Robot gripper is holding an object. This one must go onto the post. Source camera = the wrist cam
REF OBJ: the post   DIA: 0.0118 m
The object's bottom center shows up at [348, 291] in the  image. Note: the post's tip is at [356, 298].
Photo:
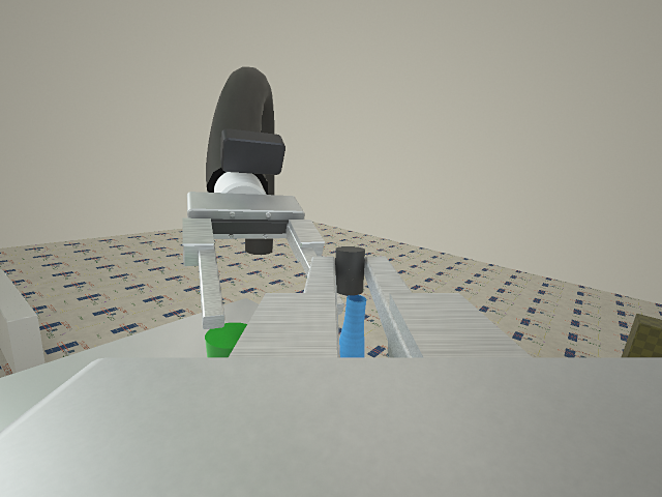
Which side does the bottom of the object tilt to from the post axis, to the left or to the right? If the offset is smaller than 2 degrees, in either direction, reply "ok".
right
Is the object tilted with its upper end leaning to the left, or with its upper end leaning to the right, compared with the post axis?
left
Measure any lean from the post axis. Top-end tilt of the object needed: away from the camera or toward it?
The top end needs tilting 4° toward the camera.
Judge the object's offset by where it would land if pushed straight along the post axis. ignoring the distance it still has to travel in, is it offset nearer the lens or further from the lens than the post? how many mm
nearer the lens, 5.7 mm
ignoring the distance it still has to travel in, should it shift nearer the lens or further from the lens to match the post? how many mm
further from the lens, 5.7 mm
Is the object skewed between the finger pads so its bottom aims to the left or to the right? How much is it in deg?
left, 1 degree
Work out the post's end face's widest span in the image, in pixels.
20 px
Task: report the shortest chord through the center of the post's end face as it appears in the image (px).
8 px
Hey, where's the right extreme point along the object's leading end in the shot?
[363, 291]
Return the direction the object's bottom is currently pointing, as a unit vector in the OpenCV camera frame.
[-0.02, 0.98, 0.19]
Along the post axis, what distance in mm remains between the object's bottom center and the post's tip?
6.1 mm
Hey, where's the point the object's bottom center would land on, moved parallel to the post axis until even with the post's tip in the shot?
[347, 301]
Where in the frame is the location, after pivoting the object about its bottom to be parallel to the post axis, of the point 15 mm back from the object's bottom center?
[351, 266]
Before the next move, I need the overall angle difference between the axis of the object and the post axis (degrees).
5 degrees
